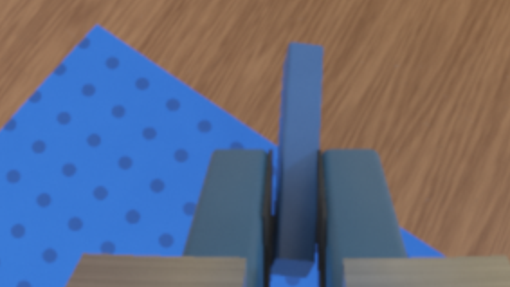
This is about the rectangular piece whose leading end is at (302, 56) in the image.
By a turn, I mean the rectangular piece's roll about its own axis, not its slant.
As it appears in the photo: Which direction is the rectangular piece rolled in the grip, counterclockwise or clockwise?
clockwise
